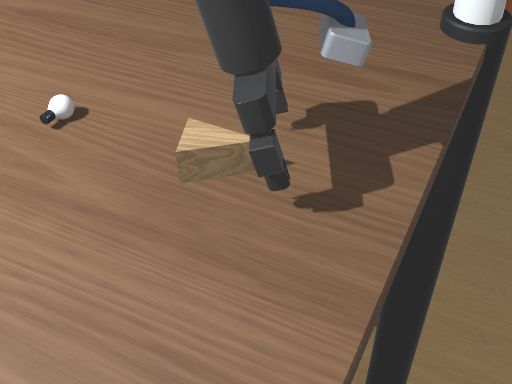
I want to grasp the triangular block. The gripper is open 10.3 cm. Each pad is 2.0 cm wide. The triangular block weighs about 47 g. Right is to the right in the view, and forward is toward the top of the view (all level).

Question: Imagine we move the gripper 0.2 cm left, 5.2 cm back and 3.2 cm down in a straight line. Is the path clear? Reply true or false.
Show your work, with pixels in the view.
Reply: Path of the gripper's tip: (279, 145) to (278, 207)
Height above the table: 2.7 cm to -0.6 cm
After 4.6 cm, a finger hits the table at (267, 233).
Answer: false
